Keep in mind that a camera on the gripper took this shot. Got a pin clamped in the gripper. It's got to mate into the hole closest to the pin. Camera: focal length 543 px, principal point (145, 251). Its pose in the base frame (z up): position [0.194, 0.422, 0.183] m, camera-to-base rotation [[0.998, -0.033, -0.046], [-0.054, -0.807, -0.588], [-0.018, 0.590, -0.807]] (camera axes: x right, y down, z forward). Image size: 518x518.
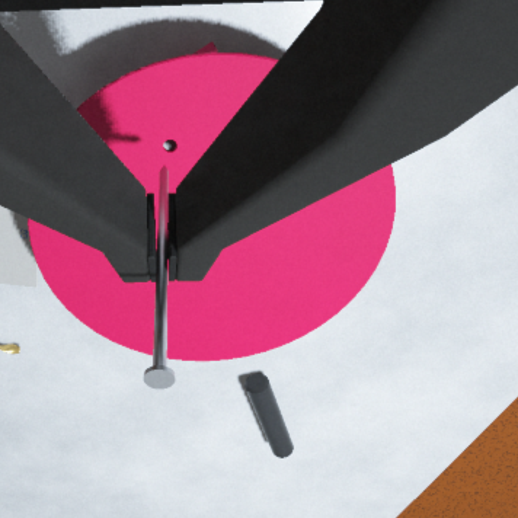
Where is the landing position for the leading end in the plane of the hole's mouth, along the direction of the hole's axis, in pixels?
(163, 143)
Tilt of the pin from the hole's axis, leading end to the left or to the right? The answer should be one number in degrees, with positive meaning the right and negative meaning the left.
1.4
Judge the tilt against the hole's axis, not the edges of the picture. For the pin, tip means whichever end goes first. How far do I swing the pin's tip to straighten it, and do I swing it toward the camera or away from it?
3.8°, away from the camera
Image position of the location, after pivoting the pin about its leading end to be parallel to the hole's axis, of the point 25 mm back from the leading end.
(165, 210)
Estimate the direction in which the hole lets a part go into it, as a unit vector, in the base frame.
[0.00, 0.00, -1.00]
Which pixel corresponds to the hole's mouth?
(170, 146)
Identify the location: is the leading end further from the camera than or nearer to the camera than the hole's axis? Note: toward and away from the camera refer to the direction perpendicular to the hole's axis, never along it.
nearer
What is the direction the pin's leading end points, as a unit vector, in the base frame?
[0.02, 0.07, -1.00]
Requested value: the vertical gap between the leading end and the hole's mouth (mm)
15
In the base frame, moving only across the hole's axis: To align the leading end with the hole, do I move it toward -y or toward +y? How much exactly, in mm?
1 mm -y
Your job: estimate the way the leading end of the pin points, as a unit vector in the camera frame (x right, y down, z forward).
[0.04, -0.64, 0.77]
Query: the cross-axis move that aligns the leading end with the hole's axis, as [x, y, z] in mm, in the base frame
[1.9, -0.9, 0.0]
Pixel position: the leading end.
(164, 165)
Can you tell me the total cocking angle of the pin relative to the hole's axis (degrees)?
4.1
